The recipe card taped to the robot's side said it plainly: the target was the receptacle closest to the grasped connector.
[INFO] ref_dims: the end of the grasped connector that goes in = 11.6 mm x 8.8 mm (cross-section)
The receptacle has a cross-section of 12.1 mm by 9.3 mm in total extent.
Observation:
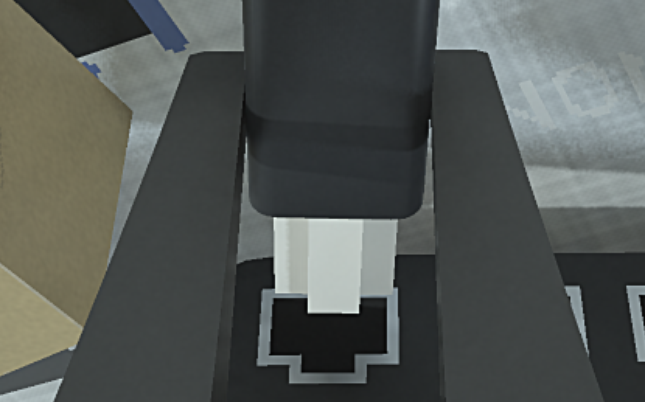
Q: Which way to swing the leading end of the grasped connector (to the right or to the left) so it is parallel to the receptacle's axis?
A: right
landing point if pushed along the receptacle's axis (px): (336, 321)
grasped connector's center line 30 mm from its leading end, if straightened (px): (325, 55)
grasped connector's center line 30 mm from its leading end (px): (339, 59)
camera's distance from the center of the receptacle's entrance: 16.2 cm
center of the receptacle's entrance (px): (329, 325)
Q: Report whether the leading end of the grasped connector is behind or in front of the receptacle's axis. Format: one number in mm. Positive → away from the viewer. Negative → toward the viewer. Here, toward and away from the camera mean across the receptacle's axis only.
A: +0.5
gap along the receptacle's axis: 8.8 mm
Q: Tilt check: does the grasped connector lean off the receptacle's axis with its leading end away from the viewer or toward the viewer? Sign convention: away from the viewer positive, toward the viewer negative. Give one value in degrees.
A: +1
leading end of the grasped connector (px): (334, 268)
